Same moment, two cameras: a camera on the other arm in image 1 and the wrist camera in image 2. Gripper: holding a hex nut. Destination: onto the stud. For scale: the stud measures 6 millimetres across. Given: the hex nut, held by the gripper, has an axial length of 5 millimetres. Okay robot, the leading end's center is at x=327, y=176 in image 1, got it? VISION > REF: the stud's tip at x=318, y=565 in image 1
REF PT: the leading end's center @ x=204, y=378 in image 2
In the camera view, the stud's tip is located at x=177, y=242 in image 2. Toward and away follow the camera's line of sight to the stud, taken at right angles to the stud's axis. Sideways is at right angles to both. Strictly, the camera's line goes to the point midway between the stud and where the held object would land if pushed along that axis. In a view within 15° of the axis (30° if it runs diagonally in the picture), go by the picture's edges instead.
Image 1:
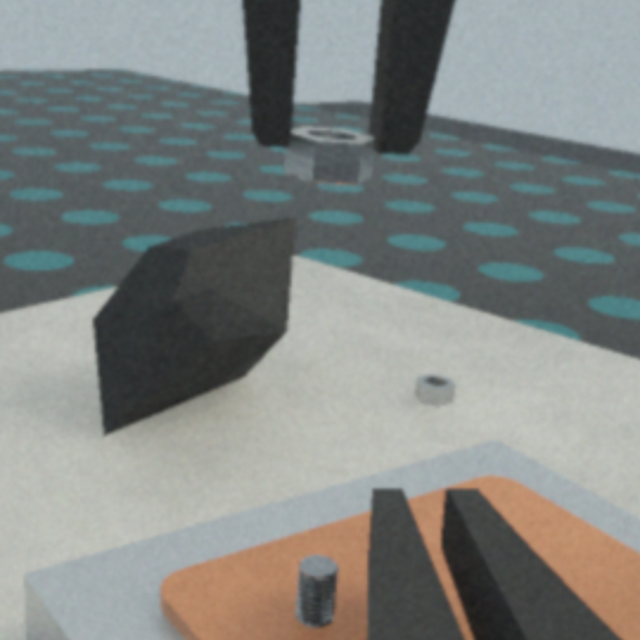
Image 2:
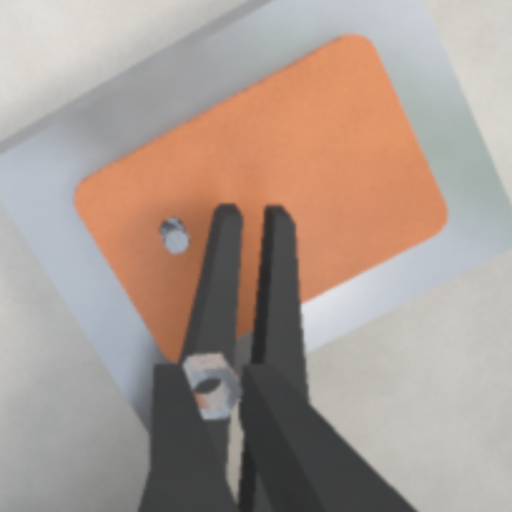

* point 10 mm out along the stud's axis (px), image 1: x=323, y=505
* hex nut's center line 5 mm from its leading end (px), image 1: x=332, y=135
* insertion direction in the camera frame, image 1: [-0.06, 0.94, 0.34]
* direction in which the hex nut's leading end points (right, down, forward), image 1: [-0.09, 0.93, 0.35]
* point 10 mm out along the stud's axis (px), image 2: x=183, y=258
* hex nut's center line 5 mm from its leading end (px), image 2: x=210, y=393
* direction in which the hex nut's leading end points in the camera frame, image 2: [-0.08, -0.34, 0.94]
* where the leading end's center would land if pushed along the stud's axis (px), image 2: x=162, y=253
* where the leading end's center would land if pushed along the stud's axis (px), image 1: x=297, y=576

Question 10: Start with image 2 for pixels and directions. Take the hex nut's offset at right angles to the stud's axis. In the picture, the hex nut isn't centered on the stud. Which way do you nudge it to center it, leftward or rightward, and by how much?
Rightward, 4.1 mm

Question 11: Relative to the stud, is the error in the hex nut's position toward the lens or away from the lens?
Away from the lens

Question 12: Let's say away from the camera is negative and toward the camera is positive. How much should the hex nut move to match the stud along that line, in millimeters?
+1.5 mm
